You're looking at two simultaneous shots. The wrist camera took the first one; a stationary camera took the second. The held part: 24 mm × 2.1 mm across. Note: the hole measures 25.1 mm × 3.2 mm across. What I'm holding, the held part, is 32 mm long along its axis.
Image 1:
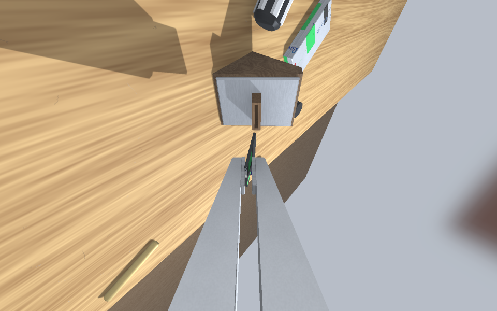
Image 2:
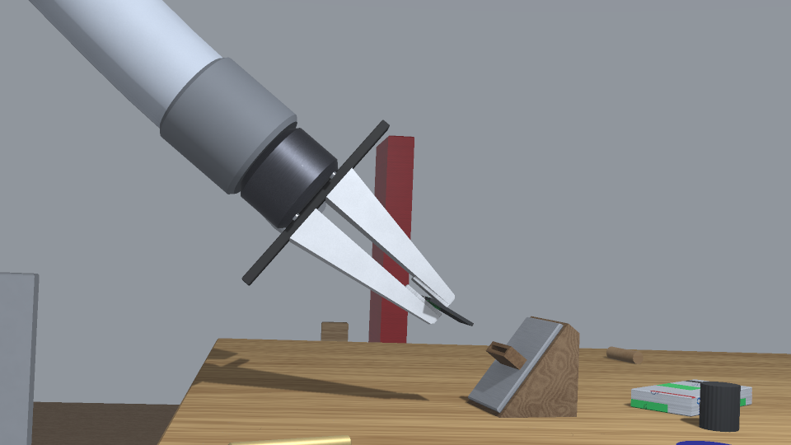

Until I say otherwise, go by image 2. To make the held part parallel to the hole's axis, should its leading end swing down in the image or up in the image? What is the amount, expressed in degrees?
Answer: down, 9 degrees

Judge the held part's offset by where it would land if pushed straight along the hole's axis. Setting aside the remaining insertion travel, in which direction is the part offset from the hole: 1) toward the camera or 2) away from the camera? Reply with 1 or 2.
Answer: 1

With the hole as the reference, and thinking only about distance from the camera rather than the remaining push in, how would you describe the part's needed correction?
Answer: Further from the camera

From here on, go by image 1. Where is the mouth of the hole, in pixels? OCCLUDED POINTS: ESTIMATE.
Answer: (256, 117)

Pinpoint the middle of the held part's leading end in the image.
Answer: (254, 143)

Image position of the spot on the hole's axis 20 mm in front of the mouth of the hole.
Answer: (256, 133)

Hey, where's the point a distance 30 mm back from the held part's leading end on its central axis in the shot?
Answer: (246, 174)

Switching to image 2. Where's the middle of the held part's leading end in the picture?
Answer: (466, 323)

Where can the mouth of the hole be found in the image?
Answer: (498, 348)

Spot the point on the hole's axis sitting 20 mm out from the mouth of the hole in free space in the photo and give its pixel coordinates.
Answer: (475, 329)

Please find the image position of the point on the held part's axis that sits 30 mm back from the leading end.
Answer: (427, 299)

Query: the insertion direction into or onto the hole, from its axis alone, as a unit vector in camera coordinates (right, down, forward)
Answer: [0.74, 0.64, 0.22]

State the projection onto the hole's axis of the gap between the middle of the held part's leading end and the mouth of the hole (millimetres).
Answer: 28 mm

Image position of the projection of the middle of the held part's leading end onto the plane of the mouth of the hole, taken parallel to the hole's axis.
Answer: (498, 350)

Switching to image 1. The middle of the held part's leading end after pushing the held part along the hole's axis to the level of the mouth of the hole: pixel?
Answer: (255, 120)
